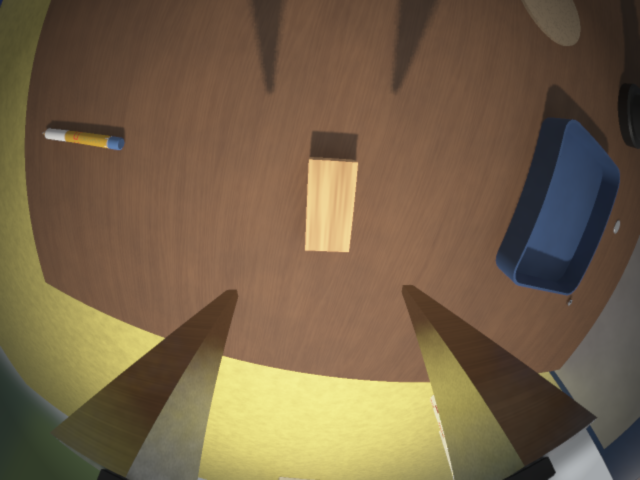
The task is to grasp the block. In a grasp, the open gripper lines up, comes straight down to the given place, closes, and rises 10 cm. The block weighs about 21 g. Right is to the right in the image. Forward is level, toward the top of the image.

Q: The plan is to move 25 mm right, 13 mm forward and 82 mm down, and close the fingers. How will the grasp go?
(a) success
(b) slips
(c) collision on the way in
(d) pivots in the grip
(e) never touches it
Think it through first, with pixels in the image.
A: Open fingertips: (299, 211) and (403, 209)
Their height above the table: 7 mm
Way in: clear.
The fingers overlap it by 10 mm from their tips.
Width at the pads: 31 mm
Once gripped, the pads press on it head-on.
Weight: about 21 g
Center of mass: (329, 204), 4 mm horizontally from the middle of where it's gripped
The pads can hold that.
Answer: a
